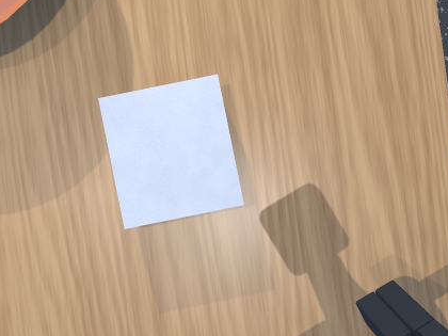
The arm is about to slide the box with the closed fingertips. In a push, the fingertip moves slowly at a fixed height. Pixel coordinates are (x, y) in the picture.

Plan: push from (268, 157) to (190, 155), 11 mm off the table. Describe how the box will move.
It slides along with almost no turn.
